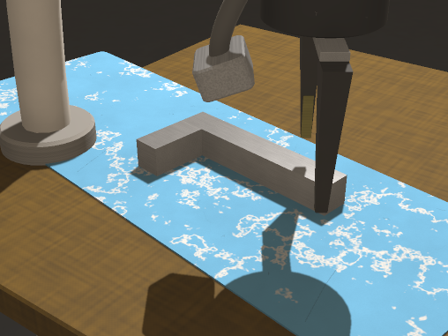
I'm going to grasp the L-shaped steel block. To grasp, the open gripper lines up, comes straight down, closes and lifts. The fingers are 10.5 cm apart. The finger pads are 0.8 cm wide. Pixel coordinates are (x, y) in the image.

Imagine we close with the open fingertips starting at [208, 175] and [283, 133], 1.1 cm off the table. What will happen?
It's held firmly, and lifts cleanly.
